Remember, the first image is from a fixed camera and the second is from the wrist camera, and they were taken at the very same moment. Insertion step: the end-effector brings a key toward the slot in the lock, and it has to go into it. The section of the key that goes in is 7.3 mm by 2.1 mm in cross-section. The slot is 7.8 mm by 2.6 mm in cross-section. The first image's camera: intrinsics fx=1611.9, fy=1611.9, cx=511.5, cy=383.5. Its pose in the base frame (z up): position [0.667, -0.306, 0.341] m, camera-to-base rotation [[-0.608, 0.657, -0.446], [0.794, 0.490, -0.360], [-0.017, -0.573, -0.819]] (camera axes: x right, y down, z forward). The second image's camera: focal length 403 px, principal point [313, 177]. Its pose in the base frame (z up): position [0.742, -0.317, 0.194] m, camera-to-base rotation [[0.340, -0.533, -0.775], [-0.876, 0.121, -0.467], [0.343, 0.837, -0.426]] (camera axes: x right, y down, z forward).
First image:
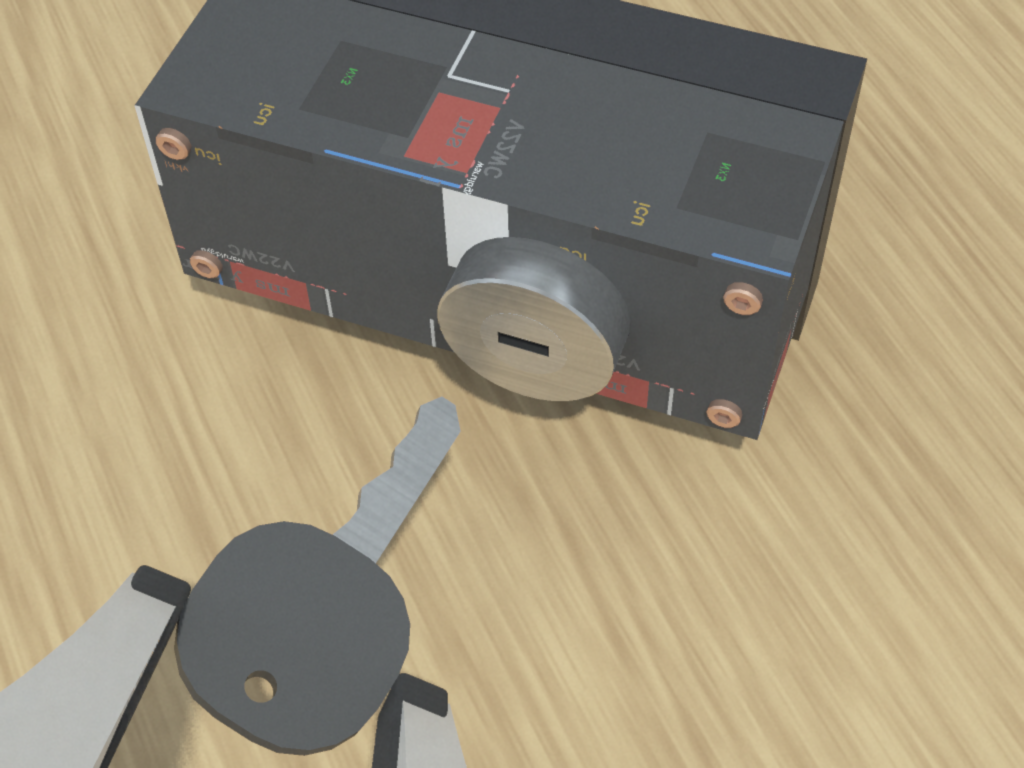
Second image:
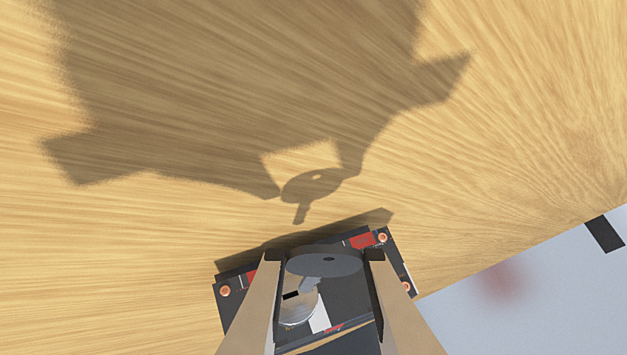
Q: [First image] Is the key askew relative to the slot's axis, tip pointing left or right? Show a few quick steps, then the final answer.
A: Tip at [446, 403]
50 mm back along its center line: [249, 704]
If it were straight, that would be at [294, 725]
The difference has a component of 50.6 px left
At about 8.24 px/mm, that's 50.6 / 8.24 = 6.1 mm
Its back end leans asin(6.1 / 50) = 7° that way, so its tip points right
Answer: Right
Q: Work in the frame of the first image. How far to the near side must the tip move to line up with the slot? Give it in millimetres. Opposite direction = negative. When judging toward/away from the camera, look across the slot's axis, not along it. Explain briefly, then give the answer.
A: The first image: tip at [446, 403], slot at [523, 344]
The second image: tip at [305, 290], slot at [290, 295]
Let g be the gap along the axis, d the offset away from the first image's camera, and s the offset to the right in the first image
s ≈ -6.3 mm
In the first image it looks 11.8 mm out along the axis: 0.83 g + 0.55 d + 0.01 s = 11.8
In the second image it looks 2.5 mm out along the axis: 0.21 g + 0.97 d - 0.12 s = 2.5
Solving: g = 15.3 mm, d = -1.5 mm
Answer: -1.5
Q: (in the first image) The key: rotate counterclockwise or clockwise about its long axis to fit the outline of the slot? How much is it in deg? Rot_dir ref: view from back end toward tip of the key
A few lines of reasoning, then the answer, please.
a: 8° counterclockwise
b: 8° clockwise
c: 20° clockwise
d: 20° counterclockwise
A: Across its tip, its midline runs from [440, 399] to [453, 408]
Matched to the slot, that would run from [439, 400] to [453, 406]
So it's rolled about 20° clockwise
Answer: d
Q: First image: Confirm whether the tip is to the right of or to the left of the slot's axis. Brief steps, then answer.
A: Tip at [446, 403], slot at [523, 344]
Gap along the axis ≈ 15.3 mm
Pushed straight in, it lands at [486, 320]
Its miss has a component of 43.8 px left
Scale that way ≈ 6.99 px/mm
Offset = 43.8 / 6.99 = 6.3 mm
Answer: Left
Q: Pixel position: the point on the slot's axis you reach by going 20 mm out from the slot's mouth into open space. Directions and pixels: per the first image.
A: [473, 454]
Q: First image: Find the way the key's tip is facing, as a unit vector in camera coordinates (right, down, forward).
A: [0.46, -0.73, 0.51]
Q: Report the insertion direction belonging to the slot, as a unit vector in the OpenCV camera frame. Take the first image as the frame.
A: [0.35, -0.77, 0.53]
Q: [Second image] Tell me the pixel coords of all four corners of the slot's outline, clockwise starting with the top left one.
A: [281, 295], [297, 289], [299, 295], [283, 300]
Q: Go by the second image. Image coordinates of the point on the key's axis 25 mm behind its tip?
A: [316, 273]
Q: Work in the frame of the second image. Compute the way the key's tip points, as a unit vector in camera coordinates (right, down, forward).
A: [-0.19, 0.49, 0.85]
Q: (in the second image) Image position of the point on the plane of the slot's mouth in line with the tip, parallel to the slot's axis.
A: [303, 297]
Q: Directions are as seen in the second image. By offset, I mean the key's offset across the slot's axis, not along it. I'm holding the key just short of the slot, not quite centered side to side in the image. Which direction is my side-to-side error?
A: Rightward.
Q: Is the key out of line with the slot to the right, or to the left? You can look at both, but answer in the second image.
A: right
